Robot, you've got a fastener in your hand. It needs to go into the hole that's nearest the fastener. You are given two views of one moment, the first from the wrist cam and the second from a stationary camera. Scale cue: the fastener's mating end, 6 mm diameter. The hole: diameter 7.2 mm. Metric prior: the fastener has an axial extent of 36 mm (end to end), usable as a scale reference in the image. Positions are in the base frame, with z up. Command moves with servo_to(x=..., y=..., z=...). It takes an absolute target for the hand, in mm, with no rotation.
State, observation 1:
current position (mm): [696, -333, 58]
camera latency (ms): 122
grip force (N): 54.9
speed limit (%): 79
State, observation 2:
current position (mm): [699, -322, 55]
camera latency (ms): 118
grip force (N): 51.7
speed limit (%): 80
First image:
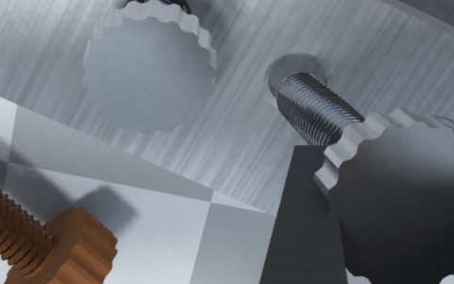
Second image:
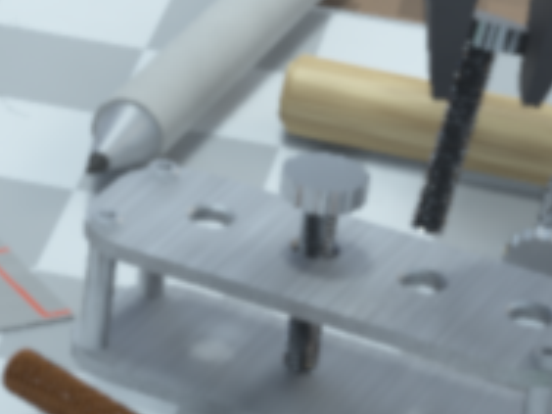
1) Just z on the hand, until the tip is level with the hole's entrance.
servo_to(x=699, y=-322, z=47)
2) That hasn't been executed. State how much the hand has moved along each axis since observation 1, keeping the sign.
[3, 11, -3]
